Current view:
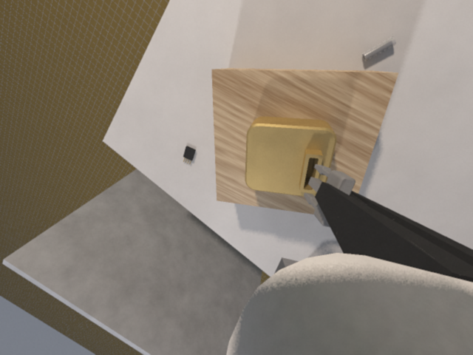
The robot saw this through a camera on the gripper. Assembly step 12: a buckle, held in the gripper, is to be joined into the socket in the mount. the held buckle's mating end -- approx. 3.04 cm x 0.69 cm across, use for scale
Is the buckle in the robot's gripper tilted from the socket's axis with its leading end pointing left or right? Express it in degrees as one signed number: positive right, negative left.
-17.6
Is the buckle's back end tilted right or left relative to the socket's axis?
right
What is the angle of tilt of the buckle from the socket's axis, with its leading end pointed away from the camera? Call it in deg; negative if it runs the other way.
3.2
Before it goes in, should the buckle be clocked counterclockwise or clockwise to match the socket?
counterclockwise
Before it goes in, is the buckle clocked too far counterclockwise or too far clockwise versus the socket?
clockwise
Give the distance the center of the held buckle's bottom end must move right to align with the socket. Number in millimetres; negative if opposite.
-1
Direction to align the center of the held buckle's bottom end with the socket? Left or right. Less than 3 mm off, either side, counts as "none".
none
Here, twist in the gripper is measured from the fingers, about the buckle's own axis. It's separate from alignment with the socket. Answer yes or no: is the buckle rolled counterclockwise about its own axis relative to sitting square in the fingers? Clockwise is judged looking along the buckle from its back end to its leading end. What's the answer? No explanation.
yes
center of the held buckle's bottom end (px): [313, 181]
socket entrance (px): [310, 174]
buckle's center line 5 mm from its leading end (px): [315, 183]
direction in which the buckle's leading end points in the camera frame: [-0.05, -0.34, 0.94]
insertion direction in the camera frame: [0.22, -0.46, 0.86]
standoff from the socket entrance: 19 mm
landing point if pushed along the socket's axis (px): [311, 170]
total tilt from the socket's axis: 17.9°
